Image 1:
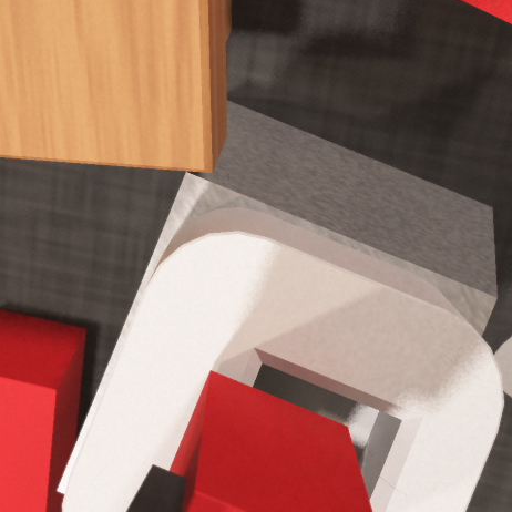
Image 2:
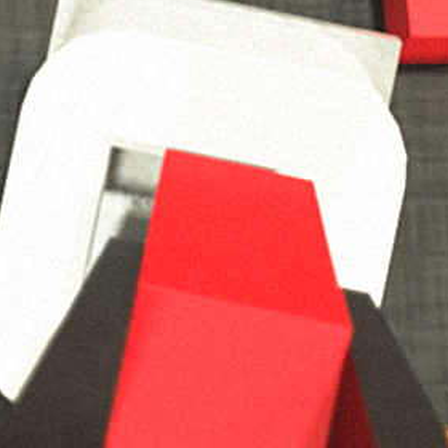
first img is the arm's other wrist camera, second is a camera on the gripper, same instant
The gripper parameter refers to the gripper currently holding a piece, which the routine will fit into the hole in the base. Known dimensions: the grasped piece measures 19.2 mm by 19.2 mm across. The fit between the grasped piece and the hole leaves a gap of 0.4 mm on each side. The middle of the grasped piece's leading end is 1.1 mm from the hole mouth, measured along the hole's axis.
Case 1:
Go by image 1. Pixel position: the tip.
(250, 466)
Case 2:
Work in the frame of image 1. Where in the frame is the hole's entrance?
(304, 466)
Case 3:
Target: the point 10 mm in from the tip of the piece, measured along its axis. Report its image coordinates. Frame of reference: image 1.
(251, 494)
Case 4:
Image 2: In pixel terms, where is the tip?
(223, 237)
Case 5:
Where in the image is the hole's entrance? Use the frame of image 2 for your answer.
(168, 241)
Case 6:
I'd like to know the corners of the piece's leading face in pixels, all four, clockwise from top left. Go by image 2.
(165, 147), (313, 179), (281, 327), (133, 296)
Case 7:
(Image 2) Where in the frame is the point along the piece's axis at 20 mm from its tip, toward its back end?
(223, 302)
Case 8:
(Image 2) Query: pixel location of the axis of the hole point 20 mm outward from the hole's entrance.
(159, 306)
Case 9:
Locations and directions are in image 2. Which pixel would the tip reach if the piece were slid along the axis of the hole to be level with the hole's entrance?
(223, 235)
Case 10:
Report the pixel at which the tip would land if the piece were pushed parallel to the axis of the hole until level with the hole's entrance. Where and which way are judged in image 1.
(250, 463)
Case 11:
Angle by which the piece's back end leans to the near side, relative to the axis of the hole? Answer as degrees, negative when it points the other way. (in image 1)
0
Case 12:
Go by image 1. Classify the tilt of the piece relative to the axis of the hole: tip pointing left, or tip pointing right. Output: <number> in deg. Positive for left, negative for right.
0
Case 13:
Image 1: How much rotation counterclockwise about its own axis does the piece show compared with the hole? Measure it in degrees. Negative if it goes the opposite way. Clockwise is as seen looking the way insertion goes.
0
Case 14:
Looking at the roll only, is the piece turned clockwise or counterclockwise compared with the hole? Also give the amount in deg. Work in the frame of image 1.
0°
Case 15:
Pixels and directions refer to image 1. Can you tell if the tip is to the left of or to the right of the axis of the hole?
Left
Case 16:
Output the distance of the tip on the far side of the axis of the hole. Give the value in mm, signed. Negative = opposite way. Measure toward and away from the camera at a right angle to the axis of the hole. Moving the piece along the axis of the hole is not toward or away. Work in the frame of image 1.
-1
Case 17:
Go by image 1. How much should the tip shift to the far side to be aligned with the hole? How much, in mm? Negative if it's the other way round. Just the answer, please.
+1
